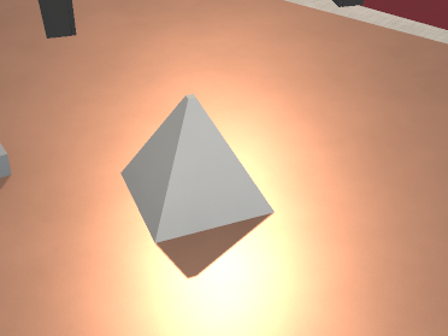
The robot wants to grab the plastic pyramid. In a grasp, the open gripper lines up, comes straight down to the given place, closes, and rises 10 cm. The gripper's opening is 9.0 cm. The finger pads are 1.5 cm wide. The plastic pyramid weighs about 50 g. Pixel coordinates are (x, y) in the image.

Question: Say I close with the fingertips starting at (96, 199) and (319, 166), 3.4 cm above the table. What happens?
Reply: The fingers miss it, and close on air.
